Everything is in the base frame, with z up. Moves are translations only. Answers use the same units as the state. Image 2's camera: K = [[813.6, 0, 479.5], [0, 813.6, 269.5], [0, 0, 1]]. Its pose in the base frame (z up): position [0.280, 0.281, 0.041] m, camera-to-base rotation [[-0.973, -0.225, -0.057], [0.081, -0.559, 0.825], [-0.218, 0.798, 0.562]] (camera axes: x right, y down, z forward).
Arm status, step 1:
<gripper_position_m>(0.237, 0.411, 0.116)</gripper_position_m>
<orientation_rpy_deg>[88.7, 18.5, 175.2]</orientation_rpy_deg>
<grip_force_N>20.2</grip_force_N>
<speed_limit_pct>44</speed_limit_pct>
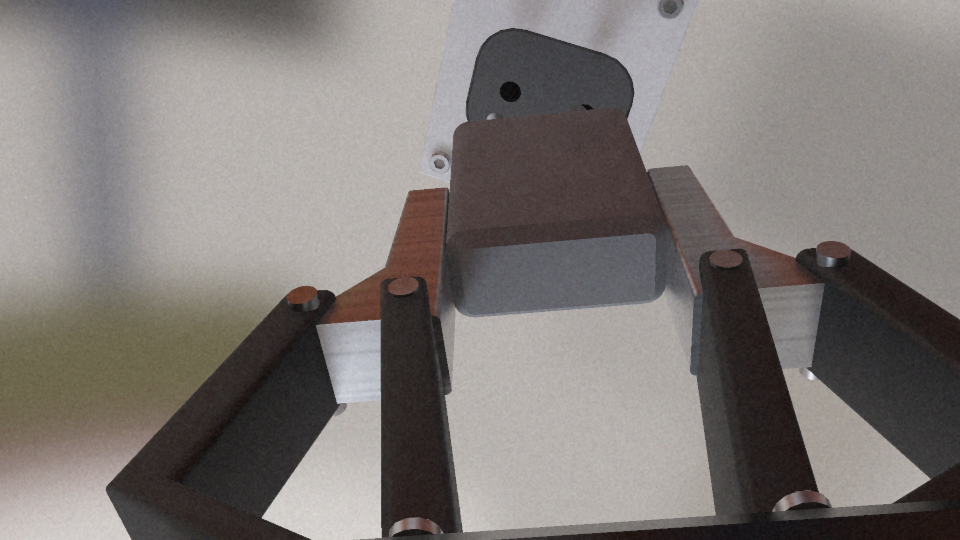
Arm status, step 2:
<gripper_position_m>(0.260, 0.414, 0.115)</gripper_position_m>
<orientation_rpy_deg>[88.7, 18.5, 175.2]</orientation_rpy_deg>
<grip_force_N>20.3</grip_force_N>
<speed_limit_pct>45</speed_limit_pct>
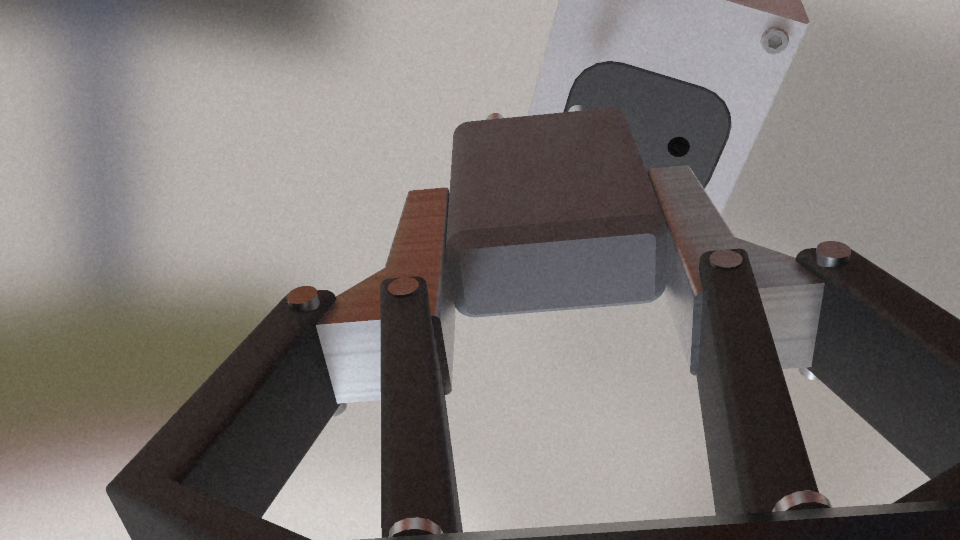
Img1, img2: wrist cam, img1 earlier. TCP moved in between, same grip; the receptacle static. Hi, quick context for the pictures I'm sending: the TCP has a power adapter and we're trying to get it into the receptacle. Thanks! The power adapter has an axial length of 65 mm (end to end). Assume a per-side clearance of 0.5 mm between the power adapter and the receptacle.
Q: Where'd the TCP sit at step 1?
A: (0.237, 0.411, 0.116)
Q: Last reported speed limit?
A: 45%
